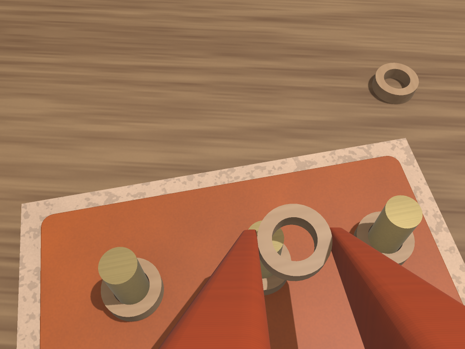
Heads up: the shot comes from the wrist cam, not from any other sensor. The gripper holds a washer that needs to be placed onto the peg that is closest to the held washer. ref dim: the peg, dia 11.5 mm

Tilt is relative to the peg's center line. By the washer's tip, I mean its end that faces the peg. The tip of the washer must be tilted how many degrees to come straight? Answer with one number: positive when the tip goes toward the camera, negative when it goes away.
+5.9°
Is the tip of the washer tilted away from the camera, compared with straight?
Yes
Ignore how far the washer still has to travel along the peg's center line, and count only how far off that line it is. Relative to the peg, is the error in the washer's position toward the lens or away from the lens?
Toward the lens
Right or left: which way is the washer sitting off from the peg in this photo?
right
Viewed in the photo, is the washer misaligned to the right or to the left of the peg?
Right
